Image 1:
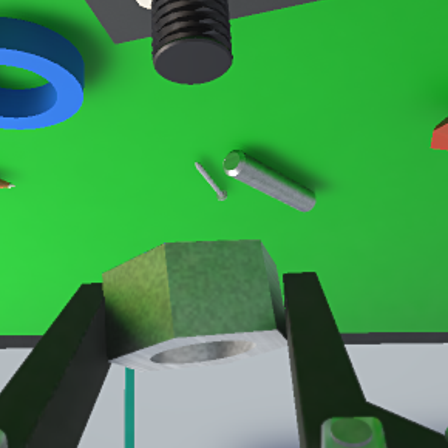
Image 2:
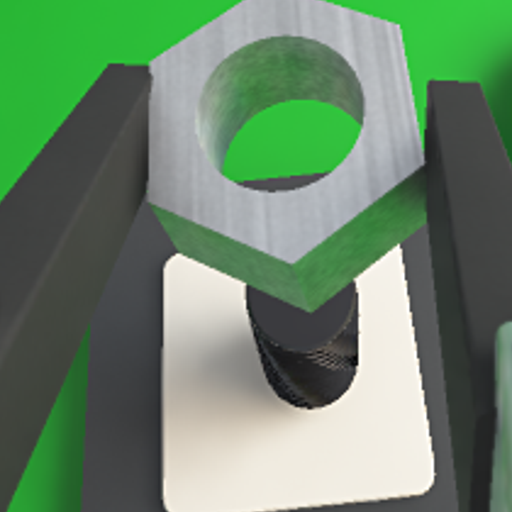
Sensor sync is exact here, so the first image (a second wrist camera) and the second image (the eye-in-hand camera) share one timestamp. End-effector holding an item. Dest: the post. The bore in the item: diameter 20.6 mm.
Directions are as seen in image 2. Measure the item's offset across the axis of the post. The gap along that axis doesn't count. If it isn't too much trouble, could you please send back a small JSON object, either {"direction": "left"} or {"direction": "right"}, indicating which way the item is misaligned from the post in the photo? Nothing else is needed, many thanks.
{"direction": "right"}

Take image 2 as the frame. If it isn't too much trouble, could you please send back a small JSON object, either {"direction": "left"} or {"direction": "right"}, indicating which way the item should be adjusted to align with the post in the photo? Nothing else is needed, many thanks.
{"direction": "left"}

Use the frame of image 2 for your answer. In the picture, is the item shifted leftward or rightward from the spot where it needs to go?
It's shifted rightward.

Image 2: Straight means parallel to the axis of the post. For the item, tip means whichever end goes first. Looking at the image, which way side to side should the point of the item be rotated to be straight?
Left

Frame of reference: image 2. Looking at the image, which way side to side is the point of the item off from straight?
Right

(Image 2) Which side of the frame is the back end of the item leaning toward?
Left

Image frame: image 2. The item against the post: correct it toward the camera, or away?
away

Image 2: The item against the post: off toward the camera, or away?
toward the camera

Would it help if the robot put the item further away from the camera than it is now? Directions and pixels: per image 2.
Yes
